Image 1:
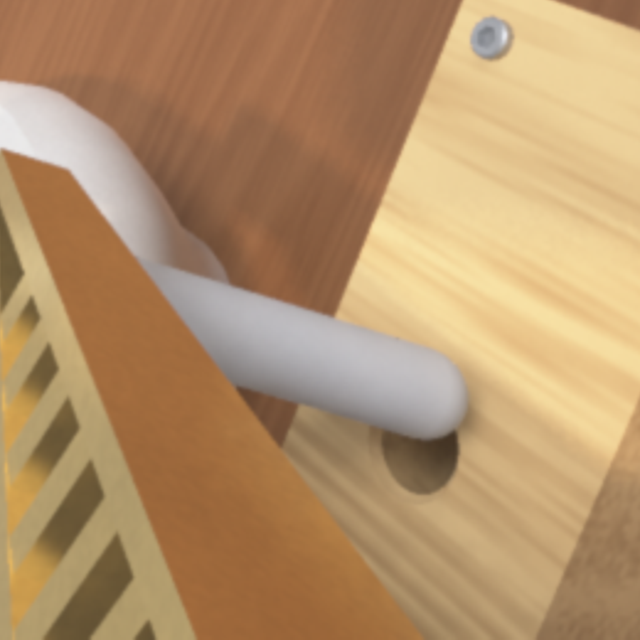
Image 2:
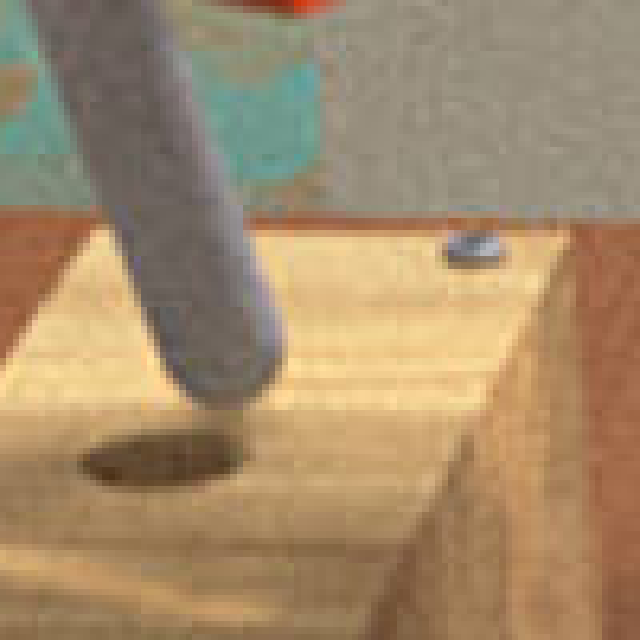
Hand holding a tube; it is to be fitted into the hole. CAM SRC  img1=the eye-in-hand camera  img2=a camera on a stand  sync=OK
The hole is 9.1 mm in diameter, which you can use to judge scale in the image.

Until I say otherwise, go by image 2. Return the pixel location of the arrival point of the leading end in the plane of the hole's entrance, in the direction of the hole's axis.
x=246, y=426

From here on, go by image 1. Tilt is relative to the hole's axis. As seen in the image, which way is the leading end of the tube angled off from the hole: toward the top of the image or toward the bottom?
bottom

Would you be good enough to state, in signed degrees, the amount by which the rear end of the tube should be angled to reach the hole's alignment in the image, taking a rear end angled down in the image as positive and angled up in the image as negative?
+7°

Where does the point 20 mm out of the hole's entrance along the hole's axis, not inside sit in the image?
x=255, y=419

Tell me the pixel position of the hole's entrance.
x=412, y=443

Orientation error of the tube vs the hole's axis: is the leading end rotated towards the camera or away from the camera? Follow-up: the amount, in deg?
towards, 14°

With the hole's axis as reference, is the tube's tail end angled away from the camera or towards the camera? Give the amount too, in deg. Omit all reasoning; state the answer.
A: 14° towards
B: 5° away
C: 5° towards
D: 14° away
D

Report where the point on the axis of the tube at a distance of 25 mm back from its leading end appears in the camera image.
x=217, y=330

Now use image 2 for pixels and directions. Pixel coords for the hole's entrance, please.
x=163, y=460

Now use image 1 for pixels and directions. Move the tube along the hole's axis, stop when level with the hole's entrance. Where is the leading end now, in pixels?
x=469, y=405

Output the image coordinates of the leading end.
x=458, y=403

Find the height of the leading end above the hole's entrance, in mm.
1.5 mm

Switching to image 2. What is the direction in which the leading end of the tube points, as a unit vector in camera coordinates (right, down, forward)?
[0.28, 0.84, 0.47]

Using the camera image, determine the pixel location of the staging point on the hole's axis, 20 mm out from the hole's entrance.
x=130, y=150

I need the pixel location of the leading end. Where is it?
x=244, y=403

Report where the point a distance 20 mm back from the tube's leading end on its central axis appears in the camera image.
x=132, y=105

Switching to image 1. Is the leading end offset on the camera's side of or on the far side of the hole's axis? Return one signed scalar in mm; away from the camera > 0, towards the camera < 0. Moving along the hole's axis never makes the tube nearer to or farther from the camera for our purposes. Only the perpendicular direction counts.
-6.3

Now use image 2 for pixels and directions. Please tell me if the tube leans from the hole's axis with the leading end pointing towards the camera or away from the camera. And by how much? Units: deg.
towards, 4°
